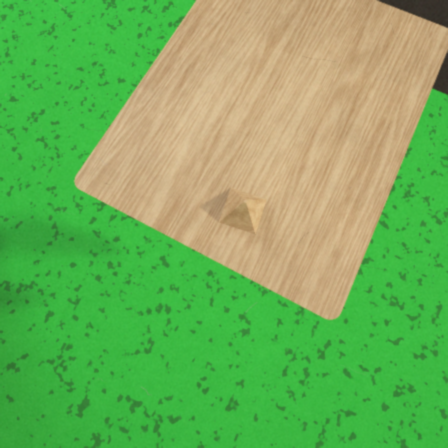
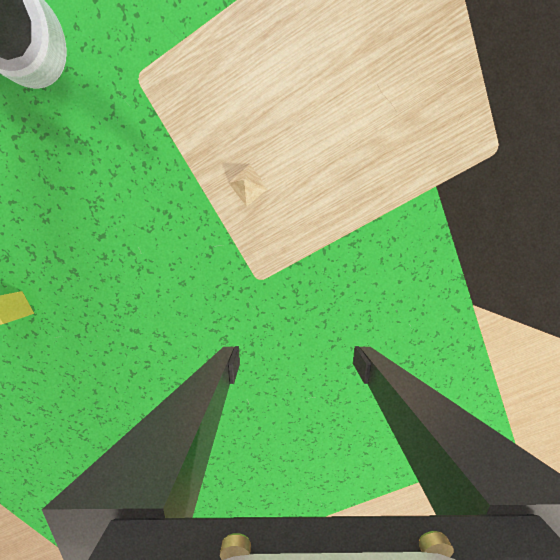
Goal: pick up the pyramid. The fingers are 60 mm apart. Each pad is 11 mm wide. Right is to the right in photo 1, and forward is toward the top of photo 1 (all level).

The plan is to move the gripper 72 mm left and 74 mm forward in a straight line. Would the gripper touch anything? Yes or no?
No
